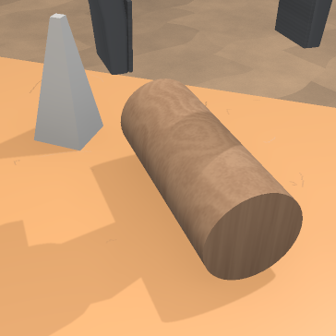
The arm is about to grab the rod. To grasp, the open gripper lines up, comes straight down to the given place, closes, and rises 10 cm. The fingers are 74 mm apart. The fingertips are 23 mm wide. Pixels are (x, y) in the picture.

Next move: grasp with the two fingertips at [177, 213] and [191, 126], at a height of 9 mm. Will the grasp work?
No.
